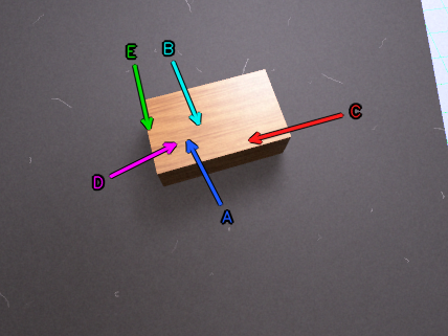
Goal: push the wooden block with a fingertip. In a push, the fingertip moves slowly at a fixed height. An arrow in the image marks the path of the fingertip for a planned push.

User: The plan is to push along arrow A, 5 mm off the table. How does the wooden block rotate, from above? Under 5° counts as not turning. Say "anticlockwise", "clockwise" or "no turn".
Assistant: clockwise
